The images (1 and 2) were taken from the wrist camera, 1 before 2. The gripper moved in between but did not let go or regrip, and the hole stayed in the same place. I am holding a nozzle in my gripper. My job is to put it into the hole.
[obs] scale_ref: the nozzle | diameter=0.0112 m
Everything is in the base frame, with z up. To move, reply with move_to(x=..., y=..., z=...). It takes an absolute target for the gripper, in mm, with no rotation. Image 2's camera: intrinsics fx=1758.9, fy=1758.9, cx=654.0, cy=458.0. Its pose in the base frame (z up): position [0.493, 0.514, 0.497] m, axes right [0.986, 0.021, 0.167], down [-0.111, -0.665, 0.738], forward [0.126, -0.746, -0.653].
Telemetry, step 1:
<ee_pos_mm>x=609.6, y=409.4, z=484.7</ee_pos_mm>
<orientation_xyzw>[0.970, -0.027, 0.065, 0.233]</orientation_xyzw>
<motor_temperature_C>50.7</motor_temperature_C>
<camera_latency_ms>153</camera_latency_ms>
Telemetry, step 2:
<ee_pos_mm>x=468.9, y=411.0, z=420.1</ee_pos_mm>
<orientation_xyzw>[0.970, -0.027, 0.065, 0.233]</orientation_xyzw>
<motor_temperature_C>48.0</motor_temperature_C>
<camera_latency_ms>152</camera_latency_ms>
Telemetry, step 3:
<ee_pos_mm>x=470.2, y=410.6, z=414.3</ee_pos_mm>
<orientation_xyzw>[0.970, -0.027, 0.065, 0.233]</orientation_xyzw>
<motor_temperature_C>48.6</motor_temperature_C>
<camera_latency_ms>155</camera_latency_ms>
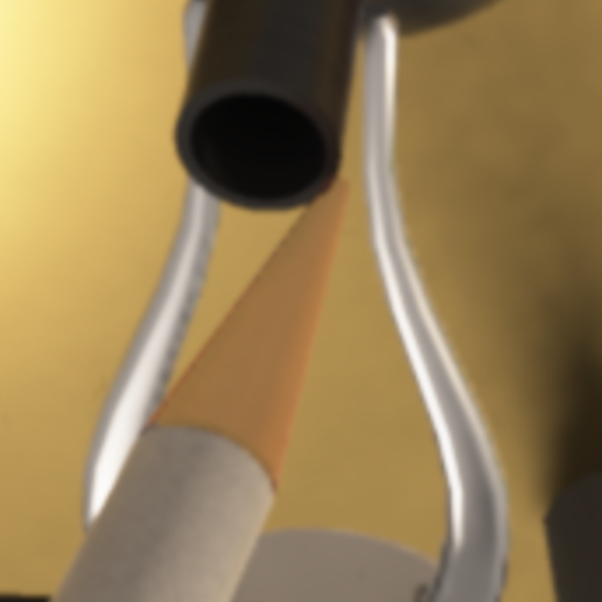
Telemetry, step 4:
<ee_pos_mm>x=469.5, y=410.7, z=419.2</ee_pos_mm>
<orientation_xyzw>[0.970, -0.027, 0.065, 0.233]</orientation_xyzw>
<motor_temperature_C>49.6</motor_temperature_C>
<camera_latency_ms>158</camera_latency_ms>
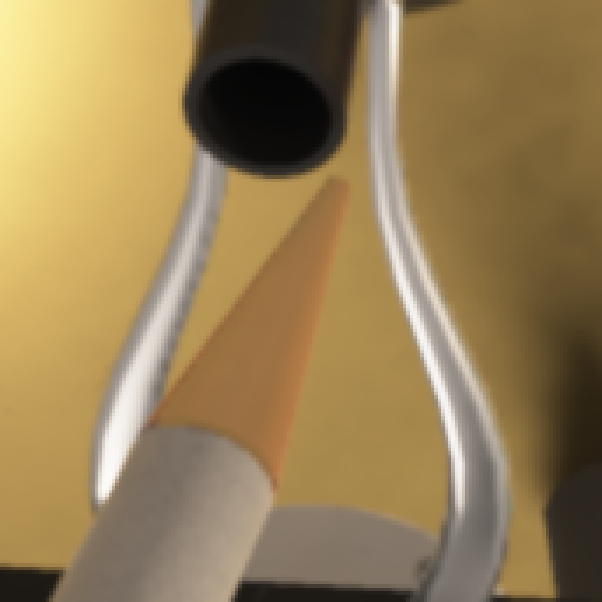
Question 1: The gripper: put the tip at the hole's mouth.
move_to(x=463.8, y=414.6, z=413.0)

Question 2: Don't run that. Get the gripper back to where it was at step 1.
move_to(x=609.6, y=409.4, z=484.7)

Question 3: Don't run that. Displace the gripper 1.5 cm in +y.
move_to(x=469.5, y=425.7, z=419.2)
